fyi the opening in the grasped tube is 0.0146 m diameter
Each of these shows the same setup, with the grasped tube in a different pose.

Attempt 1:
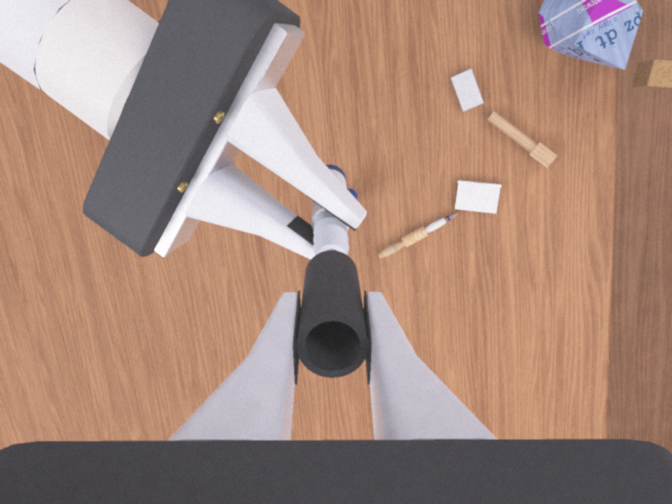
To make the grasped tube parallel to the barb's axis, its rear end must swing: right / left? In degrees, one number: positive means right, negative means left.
0

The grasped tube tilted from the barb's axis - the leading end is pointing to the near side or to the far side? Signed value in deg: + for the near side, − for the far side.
-14

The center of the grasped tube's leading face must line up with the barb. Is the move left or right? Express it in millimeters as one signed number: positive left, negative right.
-0.1
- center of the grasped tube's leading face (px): [331, 274]

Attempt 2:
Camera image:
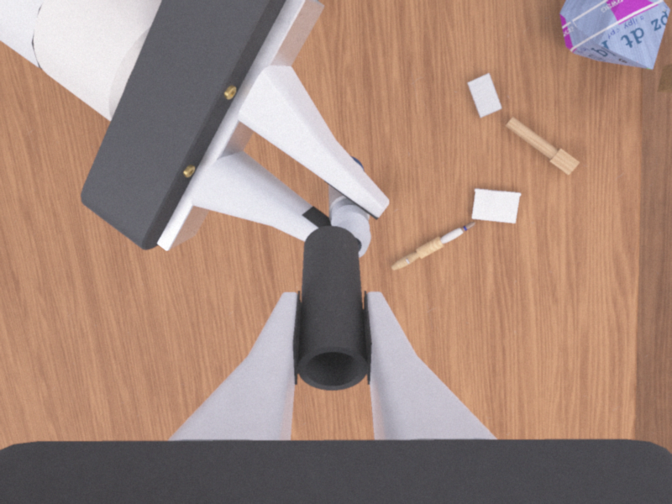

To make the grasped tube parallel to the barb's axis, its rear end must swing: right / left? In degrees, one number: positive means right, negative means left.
0

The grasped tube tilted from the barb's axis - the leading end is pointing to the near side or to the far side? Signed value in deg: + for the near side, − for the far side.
10

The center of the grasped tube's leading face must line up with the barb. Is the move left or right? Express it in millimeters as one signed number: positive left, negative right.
-7.2
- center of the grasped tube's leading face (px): [330, 247]

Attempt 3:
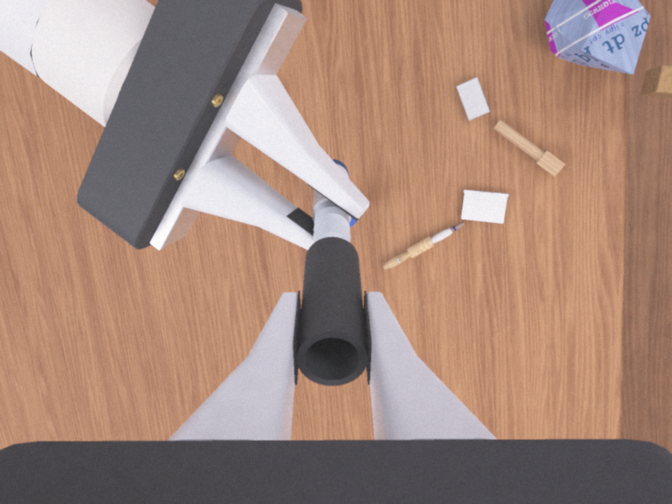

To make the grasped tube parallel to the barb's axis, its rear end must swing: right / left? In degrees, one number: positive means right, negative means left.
0

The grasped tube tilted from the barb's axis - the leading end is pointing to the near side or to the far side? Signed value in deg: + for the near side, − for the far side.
0

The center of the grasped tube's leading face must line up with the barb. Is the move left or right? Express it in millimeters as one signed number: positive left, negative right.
0.0
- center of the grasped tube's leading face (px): [332, 259]

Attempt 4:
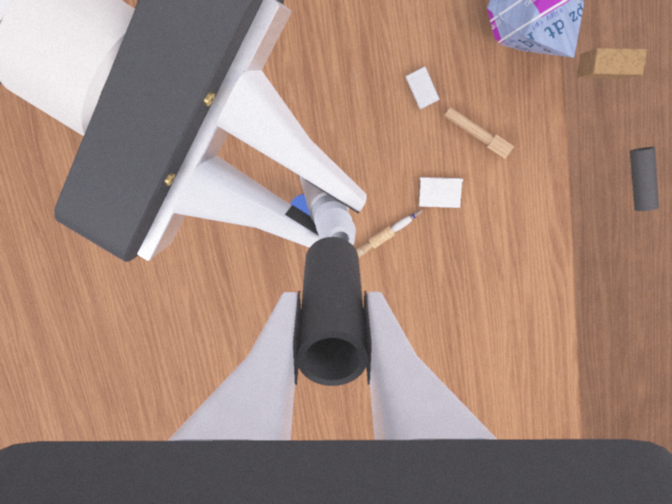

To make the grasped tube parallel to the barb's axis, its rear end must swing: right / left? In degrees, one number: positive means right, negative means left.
8

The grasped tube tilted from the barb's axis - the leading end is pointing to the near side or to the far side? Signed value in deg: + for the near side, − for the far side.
-3

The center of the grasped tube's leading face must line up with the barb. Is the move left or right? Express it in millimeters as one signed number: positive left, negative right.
-4.9
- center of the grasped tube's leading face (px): [332, 259]

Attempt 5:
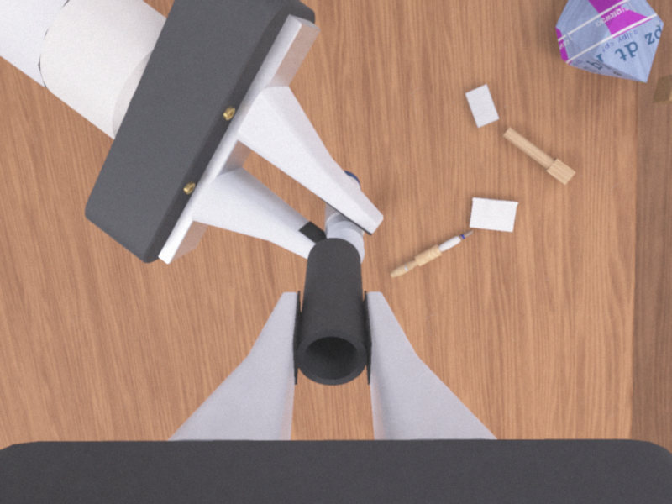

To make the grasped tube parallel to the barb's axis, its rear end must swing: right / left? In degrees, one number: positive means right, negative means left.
1

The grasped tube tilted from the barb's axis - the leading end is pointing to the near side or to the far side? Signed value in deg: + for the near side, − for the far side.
-1

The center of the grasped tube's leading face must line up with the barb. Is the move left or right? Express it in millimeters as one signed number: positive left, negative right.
-4.2
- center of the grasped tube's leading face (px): [334, 261]

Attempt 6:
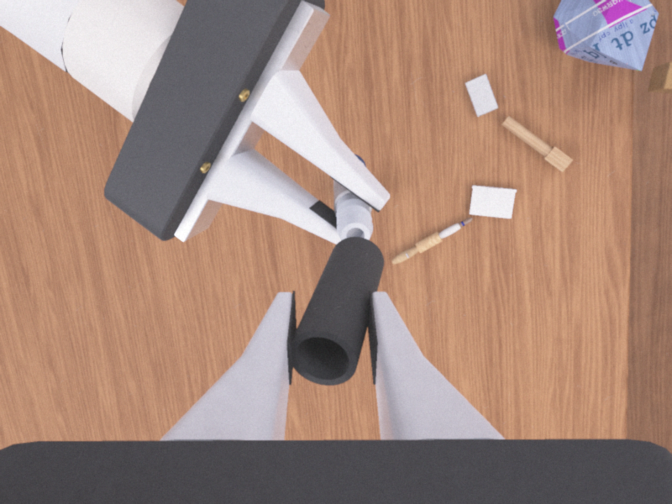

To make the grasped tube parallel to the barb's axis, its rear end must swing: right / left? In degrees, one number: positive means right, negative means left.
13

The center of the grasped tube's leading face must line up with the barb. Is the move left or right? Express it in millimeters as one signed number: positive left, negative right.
0.0
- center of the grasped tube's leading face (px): [357, 260]
